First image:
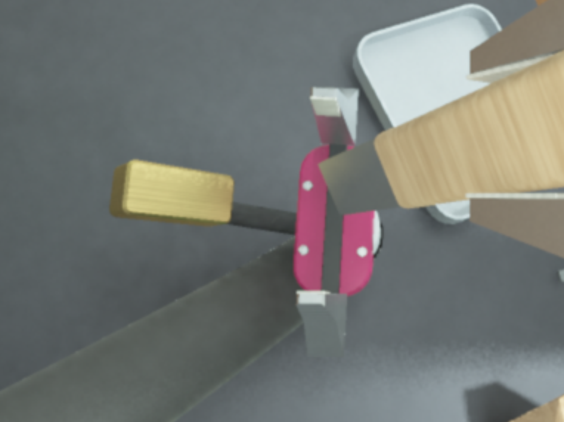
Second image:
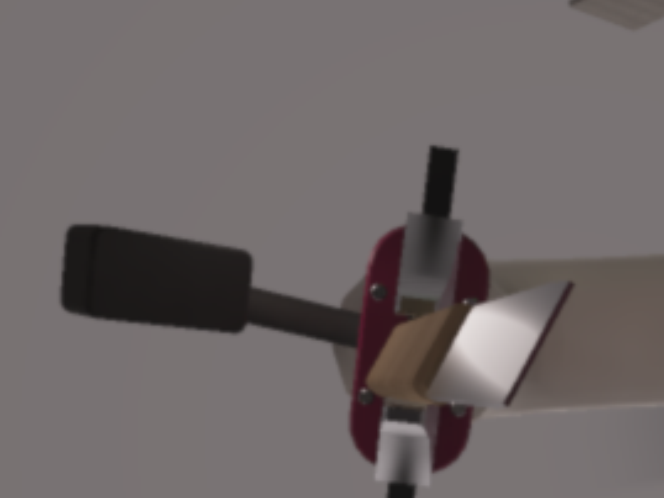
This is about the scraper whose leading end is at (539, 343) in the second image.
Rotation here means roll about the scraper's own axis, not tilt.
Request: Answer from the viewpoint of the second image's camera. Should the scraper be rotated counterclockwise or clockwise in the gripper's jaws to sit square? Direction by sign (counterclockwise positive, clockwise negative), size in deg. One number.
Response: 22
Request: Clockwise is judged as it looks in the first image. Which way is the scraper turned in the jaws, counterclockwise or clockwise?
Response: Counterclockwise
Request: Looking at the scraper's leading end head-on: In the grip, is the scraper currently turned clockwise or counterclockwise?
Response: Clockwise
